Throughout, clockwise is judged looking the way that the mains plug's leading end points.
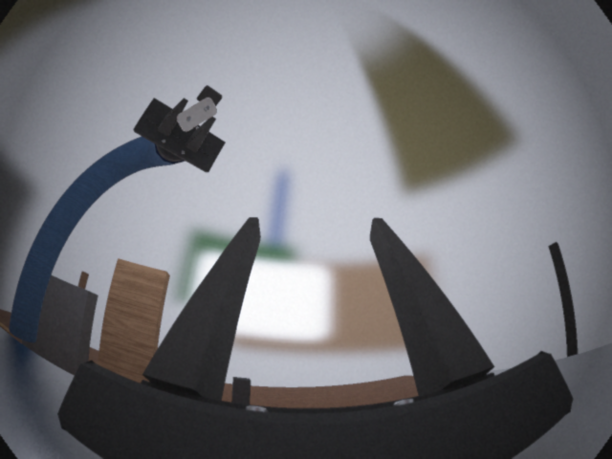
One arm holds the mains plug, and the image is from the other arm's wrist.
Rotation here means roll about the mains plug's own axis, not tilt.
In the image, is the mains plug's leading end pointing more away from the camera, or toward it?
Toward
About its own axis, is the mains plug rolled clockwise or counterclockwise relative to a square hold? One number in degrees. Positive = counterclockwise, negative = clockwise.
27
